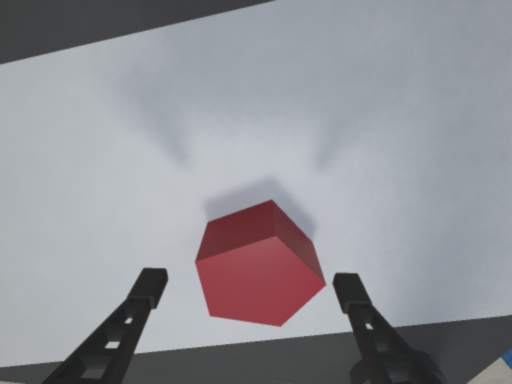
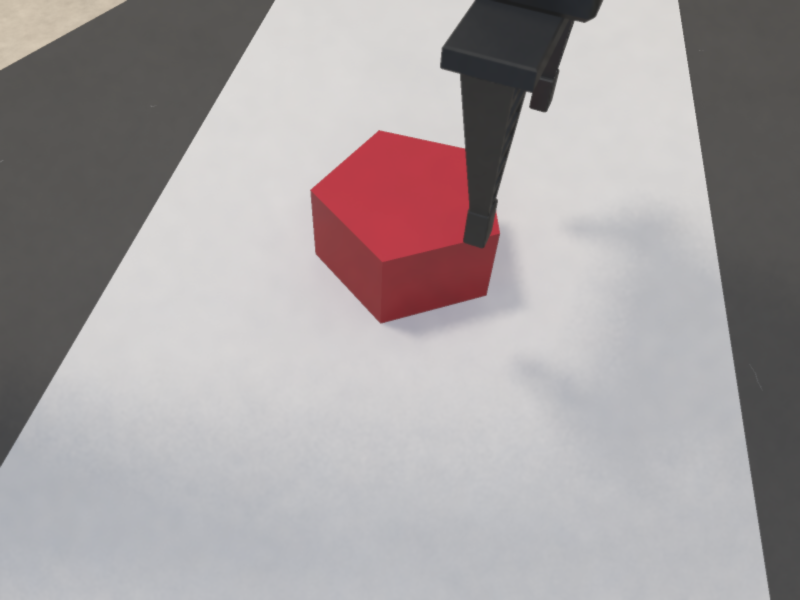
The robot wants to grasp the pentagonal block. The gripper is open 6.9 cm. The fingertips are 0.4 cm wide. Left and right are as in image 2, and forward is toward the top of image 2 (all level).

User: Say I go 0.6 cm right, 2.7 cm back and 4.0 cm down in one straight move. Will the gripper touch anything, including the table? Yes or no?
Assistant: No
